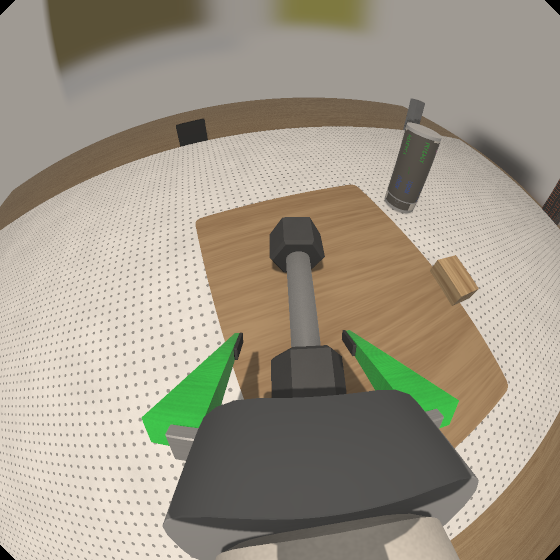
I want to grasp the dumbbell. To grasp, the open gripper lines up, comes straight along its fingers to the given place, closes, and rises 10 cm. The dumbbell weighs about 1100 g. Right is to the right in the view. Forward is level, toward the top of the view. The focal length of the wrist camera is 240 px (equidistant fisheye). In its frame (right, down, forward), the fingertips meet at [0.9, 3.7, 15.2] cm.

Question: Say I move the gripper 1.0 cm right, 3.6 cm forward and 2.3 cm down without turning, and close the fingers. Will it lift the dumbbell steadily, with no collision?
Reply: No

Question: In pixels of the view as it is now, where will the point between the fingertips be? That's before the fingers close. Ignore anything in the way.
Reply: [302, 305]

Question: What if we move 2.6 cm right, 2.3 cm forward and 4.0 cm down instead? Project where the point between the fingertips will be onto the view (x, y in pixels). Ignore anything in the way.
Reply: [320, 328]

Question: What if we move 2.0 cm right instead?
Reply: [324, 336]

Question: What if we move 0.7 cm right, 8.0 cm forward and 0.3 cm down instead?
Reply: [298, 249]

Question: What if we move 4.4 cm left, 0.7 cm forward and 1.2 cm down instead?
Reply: [230, 333]

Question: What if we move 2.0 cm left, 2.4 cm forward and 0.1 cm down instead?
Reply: [263, 305]

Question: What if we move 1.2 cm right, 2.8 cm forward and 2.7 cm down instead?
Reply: [305, 316]

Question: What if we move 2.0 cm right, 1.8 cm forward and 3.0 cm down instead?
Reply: [316, 329]
